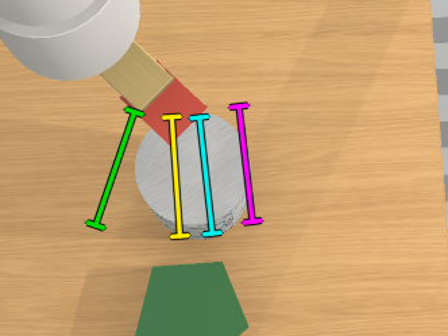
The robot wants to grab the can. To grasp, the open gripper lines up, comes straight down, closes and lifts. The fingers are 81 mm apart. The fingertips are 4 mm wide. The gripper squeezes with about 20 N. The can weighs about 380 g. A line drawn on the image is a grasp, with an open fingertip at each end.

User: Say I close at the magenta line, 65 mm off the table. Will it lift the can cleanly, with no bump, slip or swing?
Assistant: No
